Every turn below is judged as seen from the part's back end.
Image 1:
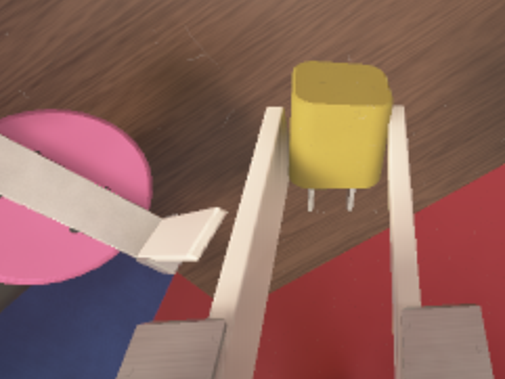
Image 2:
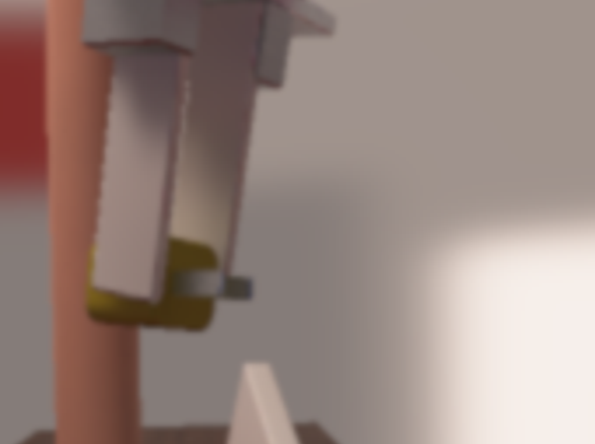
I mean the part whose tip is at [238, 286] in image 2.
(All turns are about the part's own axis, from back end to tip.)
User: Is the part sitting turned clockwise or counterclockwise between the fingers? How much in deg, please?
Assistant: 7° counterclockwise
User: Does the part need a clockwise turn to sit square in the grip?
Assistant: yes
